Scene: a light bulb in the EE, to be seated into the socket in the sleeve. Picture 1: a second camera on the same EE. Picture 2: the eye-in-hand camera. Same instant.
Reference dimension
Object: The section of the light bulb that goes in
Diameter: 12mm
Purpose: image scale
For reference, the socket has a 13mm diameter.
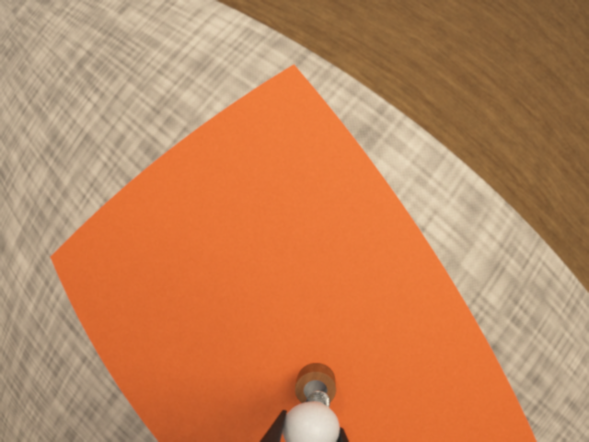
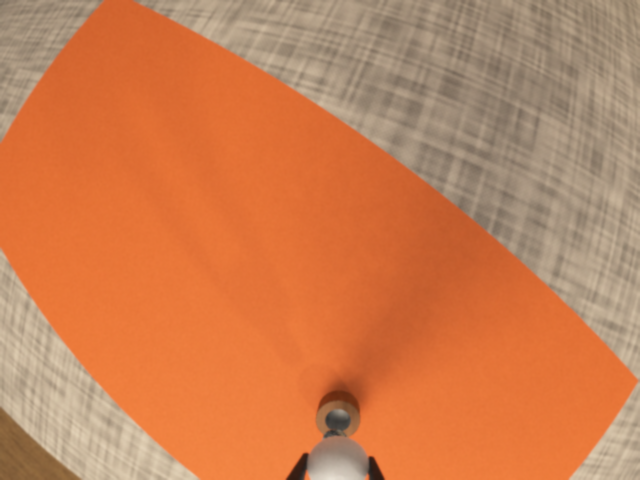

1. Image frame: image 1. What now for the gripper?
Swing the light bulb's rear end 6° right and 3° to the near side, pivoting on its leading end. Move the light bulb 1.7 mm left and 2.2 mm to the far side. Then push it straight in.
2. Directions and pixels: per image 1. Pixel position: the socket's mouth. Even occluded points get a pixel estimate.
[315, 390]
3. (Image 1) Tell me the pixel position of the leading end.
[318, 400]
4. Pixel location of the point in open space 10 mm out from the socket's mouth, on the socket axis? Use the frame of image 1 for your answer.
[315, 398]
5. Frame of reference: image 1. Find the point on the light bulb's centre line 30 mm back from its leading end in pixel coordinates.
[309, 433]
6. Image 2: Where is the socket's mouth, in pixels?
[337, 420]
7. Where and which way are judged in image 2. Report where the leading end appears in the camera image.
[334, 439]
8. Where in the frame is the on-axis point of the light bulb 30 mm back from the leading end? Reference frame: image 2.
[338, 468]
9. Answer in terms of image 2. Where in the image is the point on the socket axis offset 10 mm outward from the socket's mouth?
[337, 429]
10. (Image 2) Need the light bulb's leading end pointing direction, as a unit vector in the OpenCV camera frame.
[-0.02, 0.15, 0.99]
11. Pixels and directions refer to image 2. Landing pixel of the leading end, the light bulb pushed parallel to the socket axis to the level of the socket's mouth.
[335, 425]
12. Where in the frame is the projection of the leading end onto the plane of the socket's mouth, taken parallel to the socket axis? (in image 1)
[318, 387]
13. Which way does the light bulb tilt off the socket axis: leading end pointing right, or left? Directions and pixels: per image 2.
left
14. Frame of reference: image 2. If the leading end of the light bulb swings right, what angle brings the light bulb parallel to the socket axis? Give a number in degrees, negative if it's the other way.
5
